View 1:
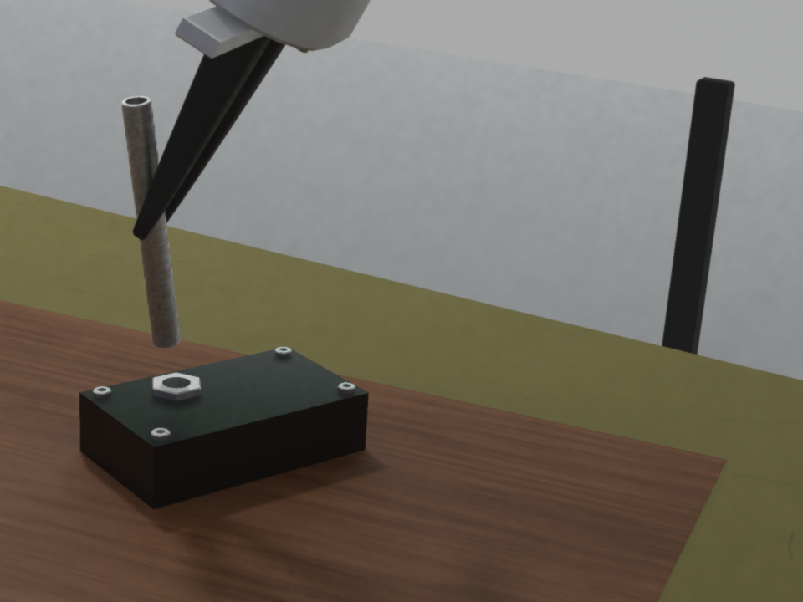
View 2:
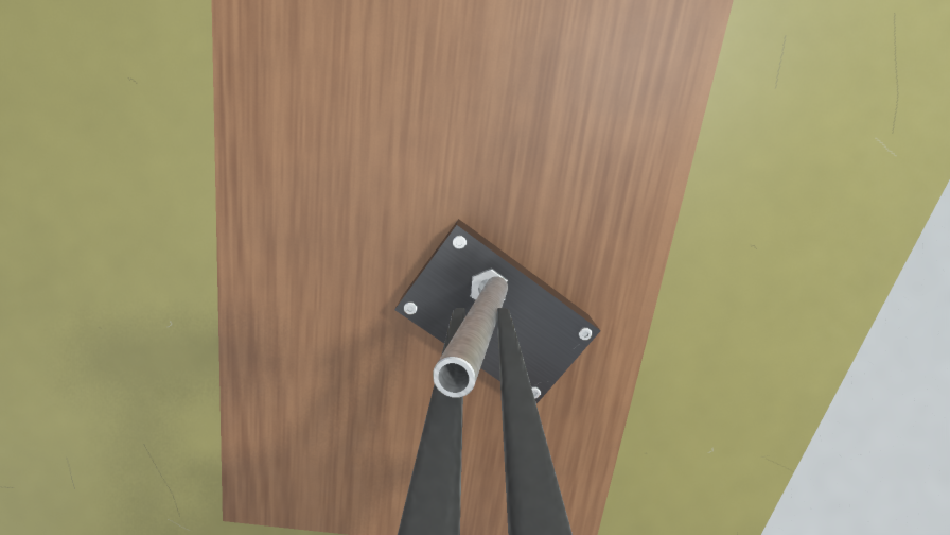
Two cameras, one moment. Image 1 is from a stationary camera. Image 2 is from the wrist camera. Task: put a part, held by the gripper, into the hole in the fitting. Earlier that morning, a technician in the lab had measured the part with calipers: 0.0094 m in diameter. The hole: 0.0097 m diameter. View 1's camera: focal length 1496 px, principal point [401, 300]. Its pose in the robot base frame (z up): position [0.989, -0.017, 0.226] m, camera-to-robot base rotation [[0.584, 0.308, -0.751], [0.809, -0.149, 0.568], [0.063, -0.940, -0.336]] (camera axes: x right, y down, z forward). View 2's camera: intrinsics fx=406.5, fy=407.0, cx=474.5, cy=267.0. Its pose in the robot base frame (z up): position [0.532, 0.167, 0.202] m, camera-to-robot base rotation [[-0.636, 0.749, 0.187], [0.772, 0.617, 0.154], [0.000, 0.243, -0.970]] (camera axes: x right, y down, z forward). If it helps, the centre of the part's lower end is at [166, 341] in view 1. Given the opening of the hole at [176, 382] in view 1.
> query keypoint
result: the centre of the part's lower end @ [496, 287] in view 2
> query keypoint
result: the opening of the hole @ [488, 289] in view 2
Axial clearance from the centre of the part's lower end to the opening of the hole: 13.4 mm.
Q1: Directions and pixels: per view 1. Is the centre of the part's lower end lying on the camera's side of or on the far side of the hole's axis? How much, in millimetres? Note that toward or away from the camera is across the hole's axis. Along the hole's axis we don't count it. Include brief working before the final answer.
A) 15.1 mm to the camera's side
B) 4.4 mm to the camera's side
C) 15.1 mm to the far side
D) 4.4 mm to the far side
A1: View 1: tip at [166, 341], hole at [176, 382]
View 2: tip at [496, 287], hole at [488, 289]
Let g be the gap along the axis, d the offset away from view 1's camera, and s the offset to the right in view 1
s ≈ -3.4 mm
In view 1 it looks 14.1 mm out along the axis: 0.92 g + 0.39 d = 14.1
In view 2 it looks 3.3 mm across the axis (right is positive): 0.96 d + 0.28 s = 3.3
Solving: g = 13.4 mm, d = 4.4 mm
=> D
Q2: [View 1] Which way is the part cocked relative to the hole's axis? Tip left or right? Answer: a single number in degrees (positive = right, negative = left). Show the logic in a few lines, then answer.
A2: Tip at [166, 341]
50 mm back along its center line: [149, 206]
If it were straight, that would be at [168, 199]
The difference has a component of 18.5 px left
At about 3.11 px/mm, that's 18.5 / 3.11 = 5.9 mm
Its back end leans asin(5.9 / 50) = 7° that way, so its tip points right
=> 7
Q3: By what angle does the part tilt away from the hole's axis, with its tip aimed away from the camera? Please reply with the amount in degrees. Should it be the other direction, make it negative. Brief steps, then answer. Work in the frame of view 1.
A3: If it were straight, the part would be seen about 69° from end-on
It's seen about 62° from end-on
Its back end leans 69 - 62 = 7° towards the camera, so its tip points away from the camera
=> 7
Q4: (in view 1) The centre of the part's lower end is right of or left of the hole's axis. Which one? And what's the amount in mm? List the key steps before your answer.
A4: Tip at [166, 341], hole at [176, 382]
Gap along the axis ≈ 13.4 mm
Pushed straight in, it lands at [166, 377]
Its miss has a component of 10.2 px left
Scale that way ≈ 2.96 px/mm
Offset = 10.2 / 2.96 = 3.4 mm
=> 3.4 mm left
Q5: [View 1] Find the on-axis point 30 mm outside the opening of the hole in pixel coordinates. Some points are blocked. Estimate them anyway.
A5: [177, 299]
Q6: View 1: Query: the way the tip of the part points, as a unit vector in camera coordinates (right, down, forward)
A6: [0.04, 0.89, 0.46]
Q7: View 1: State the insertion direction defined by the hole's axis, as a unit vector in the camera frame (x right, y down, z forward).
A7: [-0.06, 0.94, 0.34]
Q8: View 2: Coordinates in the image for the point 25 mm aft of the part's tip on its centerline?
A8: [489, 302]
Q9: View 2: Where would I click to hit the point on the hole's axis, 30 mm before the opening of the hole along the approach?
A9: [491, 312]
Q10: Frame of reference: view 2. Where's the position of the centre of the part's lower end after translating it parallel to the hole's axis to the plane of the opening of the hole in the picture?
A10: [495, 278]
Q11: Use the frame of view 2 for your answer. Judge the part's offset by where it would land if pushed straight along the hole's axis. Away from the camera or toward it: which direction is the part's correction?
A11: Away from the camera.
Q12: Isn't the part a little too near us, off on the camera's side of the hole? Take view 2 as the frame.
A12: Yes
